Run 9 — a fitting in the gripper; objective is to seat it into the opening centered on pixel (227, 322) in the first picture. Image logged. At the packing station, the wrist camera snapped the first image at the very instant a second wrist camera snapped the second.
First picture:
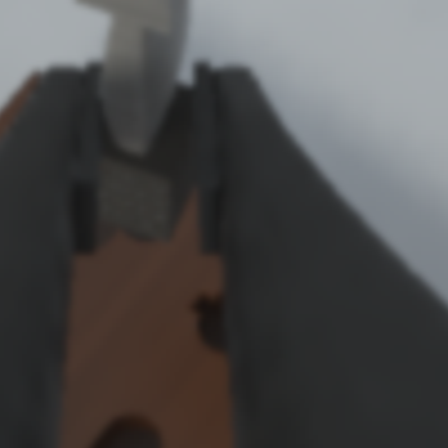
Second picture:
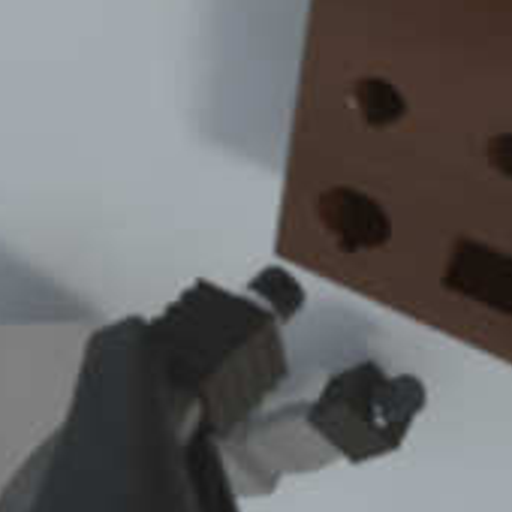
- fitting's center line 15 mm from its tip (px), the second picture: [191, 375]
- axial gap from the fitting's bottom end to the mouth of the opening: 0.023 m
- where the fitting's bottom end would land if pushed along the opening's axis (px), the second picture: [373, 145]
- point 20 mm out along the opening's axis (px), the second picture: [301, 218]
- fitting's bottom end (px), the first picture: [145, 216]
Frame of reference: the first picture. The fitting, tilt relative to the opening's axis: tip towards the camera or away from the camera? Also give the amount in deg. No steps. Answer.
towards, 8.0 degrees
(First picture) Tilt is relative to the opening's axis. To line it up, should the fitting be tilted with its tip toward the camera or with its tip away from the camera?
Tilt it 8.0° with its tip away from the camera.
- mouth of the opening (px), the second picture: [377, 100]
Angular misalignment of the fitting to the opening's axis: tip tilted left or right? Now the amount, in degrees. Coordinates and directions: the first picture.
left, 9.6 degrees
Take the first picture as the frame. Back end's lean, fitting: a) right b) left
a
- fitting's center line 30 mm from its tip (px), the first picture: [146, 42]
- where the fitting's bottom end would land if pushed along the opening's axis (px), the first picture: [171, 286]
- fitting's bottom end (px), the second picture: [284, 285]
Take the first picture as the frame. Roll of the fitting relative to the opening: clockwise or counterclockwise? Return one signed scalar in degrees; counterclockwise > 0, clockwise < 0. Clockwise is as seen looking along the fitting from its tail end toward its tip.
17.9
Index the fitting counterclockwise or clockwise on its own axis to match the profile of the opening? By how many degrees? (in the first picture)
clockwise, 17.9 degrees
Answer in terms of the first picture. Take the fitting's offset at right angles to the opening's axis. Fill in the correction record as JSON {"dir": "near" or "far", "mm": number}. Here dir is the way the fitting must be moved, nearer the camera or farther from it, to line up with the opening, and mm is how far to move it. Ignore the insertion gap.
{"dir": "near", "mm": 6}
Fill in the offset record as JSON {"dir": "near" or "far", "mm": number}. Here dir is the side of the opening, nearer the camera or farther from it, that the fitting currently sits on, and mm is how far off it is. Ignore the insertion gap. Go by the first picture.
{"dir": "far", "mm": 6}
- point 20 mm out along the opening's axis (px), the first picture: [211, 266]
